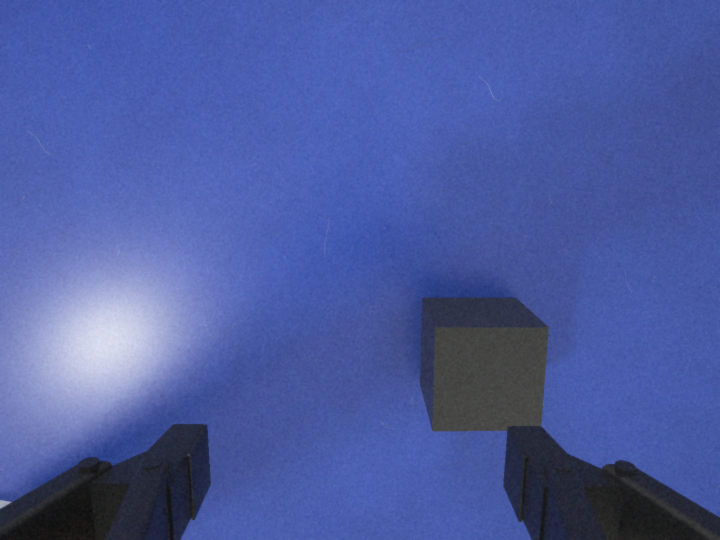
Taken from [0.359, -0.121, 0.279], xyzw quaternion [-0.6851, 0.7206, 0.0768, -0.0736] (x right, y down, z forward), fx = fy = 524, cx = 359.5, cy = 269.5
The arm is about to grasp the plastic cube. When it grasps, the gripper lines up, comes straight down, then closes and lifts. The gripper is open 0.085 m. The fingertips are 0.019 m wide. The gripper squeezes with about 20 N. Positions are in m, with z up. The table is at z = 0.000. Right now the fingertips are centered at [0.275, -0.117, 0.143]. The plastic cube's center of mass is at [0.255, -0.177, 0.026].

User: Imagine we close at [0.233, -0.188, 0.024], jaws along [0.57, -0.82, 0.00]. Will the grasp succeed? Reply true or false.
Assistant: false
